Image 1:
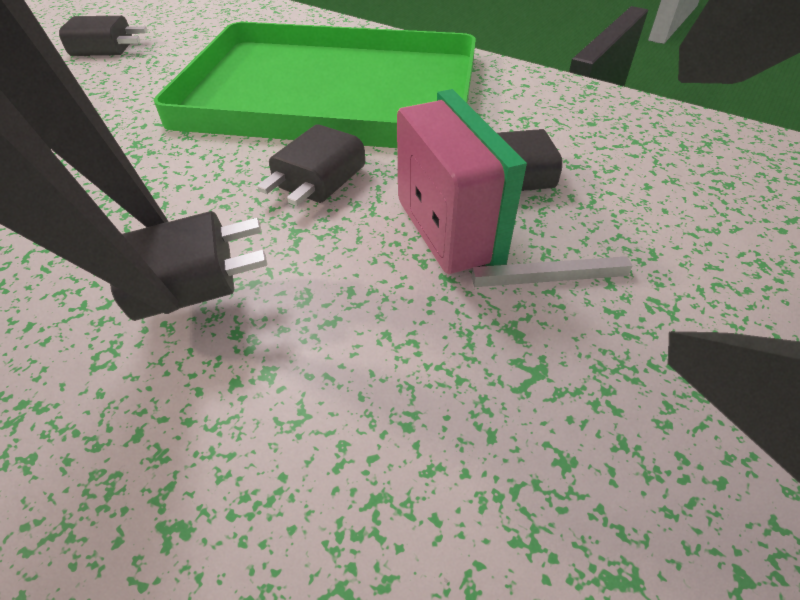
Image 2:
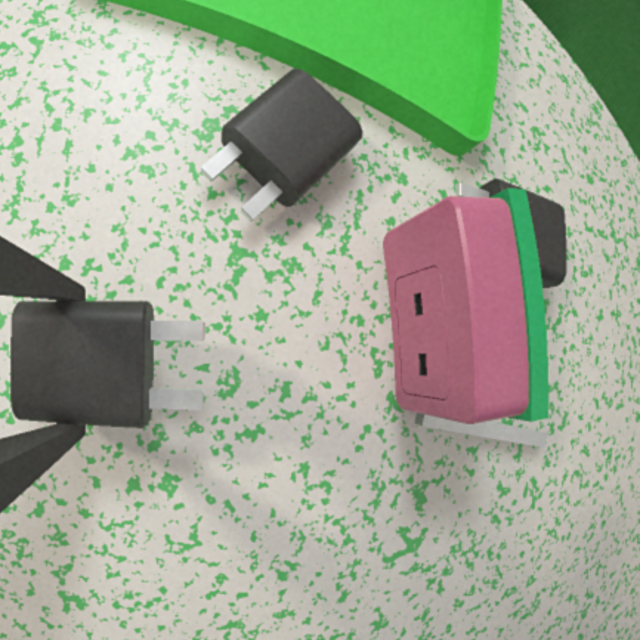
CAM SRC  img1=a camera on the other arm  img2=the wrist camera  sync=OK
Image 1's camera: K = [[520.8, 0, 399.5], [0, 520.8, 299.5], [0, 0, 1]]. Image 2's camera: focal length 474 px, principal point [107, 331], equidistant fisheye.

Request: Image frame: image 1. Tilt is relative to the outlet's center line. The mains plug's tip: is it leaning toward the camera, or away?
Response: toward

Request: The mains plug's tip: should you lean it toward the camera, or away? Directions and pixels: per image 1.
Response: away

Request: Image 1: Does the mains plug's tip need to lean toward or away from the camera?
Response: It needs to lean away from the camera.

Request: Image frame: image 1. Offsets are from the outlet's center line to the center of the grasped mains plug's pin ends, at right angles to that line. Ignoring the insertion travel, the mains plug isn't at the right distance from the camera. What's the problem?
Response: It's too close to the camera.

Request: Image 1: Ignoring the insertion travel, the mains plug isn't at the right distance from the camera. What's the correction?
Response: Move it farther from the camera.

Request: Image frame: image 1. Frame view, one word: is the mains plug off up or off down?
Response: up

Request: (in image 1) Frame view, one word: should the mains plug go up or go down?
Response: down
